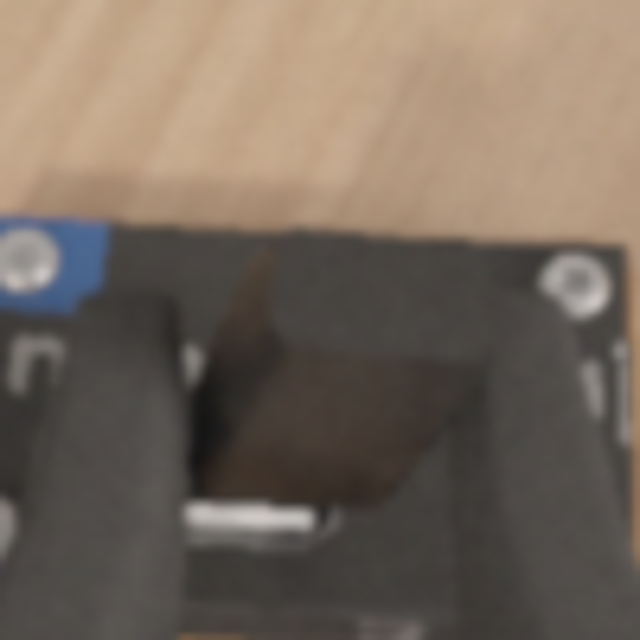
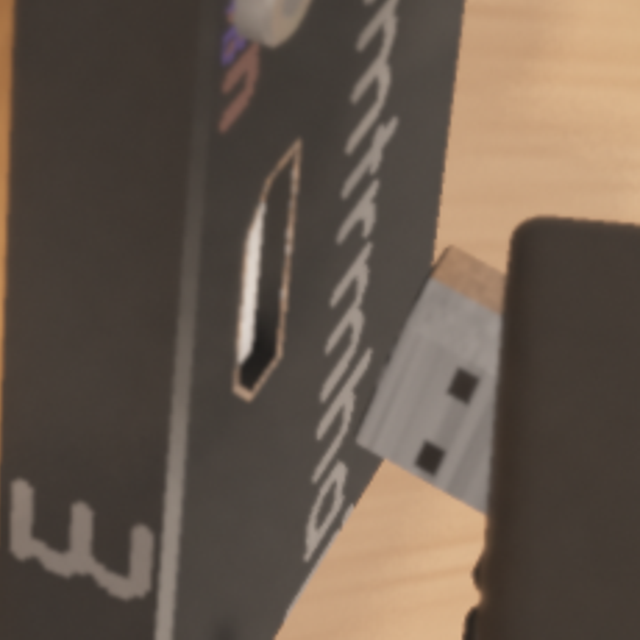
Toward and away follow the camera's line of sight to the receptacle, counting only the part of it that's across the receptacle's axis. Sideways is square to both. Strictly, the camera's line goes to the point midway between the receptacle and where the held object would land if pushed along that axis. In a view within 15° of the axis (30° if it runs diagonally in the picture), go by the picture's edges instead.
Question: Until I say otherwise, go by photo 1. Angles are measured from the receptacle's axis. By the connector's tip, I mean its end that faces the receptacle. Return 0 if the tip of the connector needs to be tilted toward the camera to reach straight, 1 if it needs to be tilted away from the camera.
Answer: 0

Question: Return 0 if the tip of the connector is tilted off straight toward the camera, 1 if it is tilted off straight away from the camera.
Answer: 1

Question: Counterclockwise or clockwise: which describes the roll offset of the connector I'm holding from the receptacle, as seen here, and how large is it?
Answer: Counterclockwise, 3°.

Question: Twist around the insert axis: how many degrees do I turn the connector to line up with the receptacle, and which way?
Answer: 3°, clockwise

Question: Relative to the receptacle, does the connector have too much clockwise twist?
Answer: No.

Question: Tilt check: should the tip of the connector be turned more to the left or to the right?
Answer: right

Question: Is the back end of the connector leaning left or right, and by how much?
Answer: Right, 13°

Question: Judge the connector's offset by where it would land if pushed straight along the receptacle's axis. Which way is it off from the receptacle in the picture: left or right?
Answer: Right

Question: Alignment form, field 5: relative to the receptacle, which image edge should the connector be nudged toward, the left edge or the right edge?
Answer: Left edge

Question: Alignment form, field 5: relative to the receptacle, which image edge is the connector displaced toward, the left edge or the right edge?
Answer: Right edge
